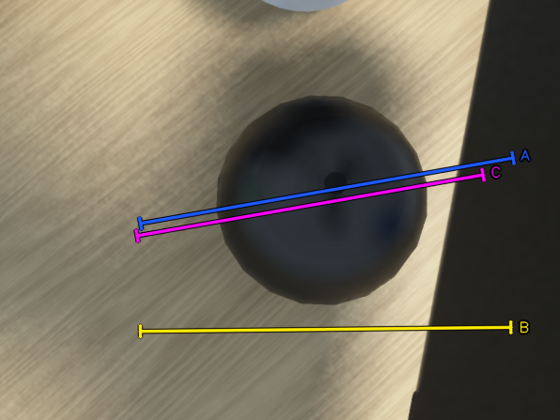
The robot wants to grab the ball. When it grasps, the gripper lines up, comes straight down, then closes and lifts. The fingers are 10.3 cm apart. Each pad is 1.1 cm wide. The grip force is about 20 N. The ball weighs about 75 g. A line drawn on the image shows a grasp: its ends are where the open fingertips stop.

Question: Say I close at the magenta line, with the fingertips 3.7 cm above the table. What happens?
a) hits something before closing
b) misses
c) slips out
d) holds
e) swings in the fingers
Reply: d
